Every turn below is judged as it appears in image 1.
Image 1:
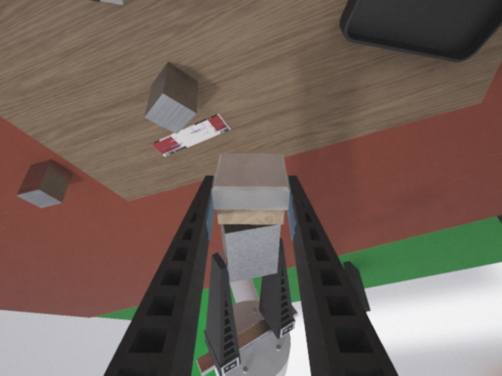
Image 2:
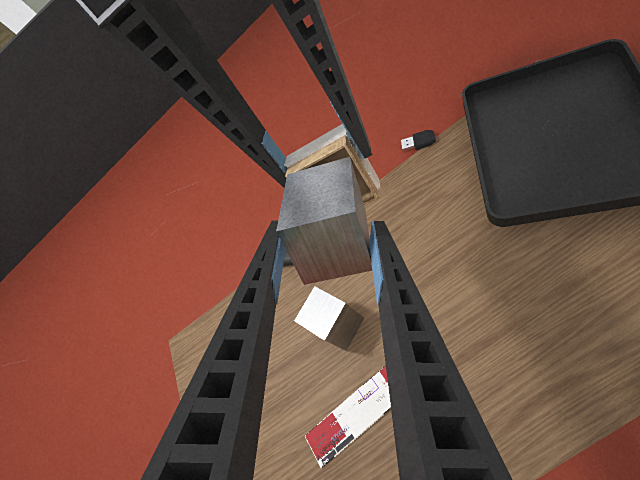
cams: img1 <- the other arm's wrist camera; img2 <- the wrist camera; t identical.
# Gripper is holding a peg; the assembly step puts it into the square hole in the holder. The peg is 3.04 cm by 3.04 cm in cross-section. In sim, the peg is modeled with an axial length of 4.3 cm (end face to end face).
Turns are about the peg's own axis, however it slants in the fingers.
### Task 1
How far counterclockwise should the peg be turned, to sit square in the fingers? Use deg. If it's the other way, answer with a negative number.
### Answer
17
